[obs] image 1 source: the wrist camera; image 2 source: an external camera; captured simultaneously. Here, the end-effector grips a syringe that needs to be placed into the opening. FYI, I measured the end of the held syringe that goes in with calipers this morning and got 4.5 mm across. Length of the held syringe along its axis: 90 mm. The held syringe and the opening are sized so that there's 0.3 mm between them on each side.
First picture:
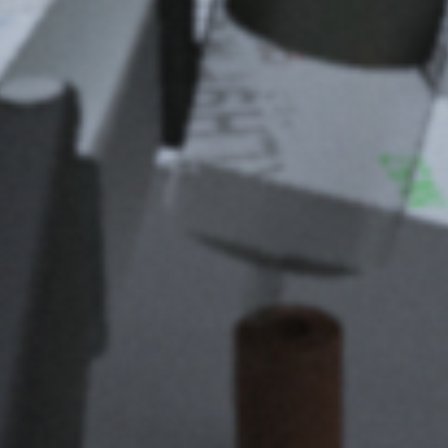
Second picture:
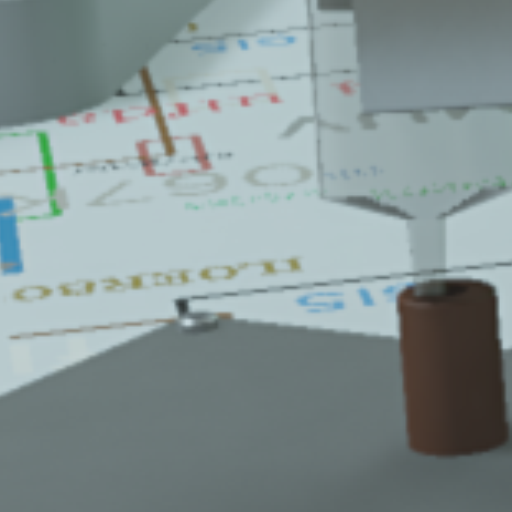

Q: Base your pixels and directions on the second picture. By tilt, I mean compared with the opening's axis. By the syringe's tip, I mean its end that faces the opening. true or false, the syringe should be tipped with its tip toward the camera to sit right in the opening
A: false
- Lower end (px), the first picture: x=257, y=316
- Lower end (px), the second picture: x=431, y=294
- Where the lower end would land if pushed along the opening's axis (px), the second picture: x=431, y=298
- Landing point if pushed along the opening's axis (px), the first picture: x=257, y=320
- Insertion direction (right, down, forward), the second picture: [0.09, 0.98, 0.16]

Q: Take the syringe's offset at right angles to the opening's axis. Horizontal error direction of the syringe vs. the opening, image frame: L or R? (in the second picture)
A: L
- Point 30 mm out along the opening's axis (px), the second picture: x=425, y=29
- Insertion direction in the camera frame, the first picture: [0.00, 0.95, 0.31]
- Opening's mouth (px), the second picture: x=446, y=290
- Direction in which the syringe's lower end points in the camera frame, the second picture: [0.06, 1.00, -0.07]
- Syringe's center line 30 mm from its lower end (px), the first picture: x=323, y=51
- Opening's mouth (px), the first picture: x=288, y=328
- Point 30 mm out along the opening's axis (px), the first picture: x=285, y=54

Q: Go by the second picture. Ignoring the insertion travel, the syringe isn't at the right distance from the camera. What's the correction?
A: Move it farther from the camera.

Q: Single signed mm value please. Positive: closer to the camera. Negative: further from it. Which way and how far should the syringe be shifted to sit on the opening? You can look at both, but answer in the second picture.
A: -3.1
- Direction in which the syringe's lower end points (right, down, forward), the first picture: [-0.23, 0.92, 0.30]

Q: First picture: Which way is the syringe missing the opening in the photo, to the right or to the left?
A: It's missing it to the left.

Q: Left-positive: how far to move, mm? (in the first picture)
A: -3.2 mm
